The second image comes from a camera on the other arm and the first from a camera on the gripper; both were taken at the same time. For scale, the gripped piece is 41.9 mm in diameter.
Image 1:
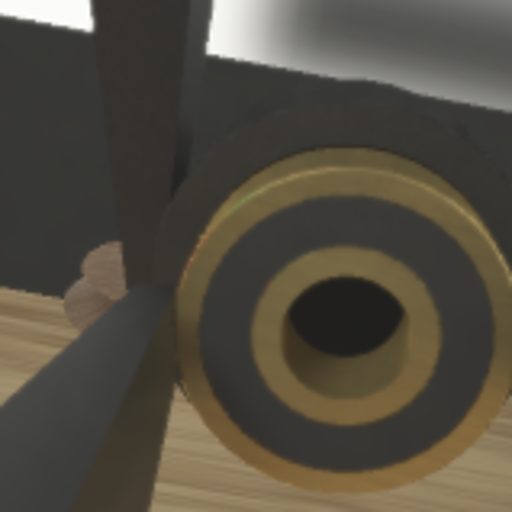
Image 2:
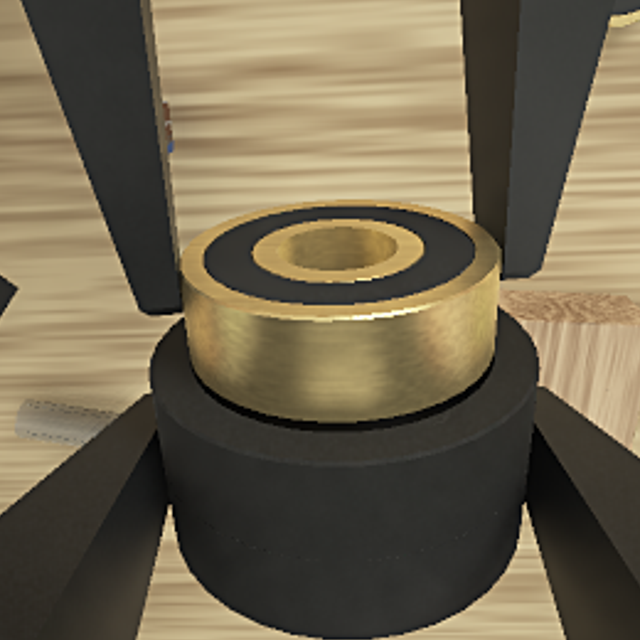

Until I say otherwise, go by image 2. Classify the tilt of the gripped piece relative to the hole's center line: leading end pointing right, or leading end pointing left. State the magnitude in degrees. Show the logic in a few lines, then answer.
Leading end at (340, 336)
10 mm back along its center line: (338, 270)
If it were straight, that would be at (338, 270)
The difference has a component of 0.3 px left
At about 7.49 px/mm, that's 0.3 / 7.49 = 0.0 mm
Its tail end leans asin(0.0 / 10) = 0° that way
Final answer: 0°
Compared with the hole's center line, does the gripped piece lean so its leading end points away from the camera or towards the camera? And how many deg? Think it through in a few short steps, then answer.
Leading end at (340, 336)
10 mm back along its center line: (338, 270)
If it were straight, that would be at (338, 270)
The difference has a component of 0.1 px away from the camera
At about 2.93 px/mm, that's 0.1 / 2.93 = 0.0 mm
Its tail end leans asin(0.0 / 10) = 0° that way
Final answer: 0°
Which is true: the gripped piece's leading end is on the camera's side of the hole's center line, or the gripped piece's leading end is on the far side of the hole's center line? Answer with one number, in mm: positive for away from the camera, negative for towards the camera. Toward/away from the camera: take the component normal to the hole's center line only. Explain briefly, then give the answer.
Image 2: leading end at (340, 336), hole at (340, 344)
Image 1: leading end at (345, 301), hole at (345, 298)
Let g be the gap along the axis, d the offset away from image 2's camera, and s the offset to the right in image 2
s ≈ 0.0 mm
In image 2 it looks 1.1 mm out along the axis: 0.88 g + 0.48 d = 1.1
In image 1 it looks 0.5 mm out along the axis: 0.32 g + 0.93 d - 0.16 s = 0.5
Solving: g = 1.2 mm, d = 0.1 mm
Final answer: 0.1
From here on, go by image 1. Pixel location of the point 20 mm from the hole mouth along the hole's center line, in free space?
(345, 355)
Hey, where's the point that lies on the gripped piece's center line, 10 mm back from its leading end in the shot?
(345, 328)
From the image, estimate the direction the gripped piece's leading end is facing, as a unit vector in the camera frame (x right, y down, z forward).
[0.03, -0.23, 0.97]
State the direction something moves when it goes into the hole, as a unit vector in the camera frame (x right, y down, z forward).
[0.03, -0.23, 0.97]
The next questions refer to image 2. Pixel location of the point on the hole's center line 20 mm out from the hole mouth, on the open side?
(337, 207)
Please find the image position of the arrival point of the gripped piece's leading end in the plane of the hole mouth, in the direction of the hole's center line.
(340, 344)
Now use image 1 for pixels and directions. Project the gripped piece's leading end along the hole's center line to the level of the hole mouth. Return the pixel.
(345, 298)
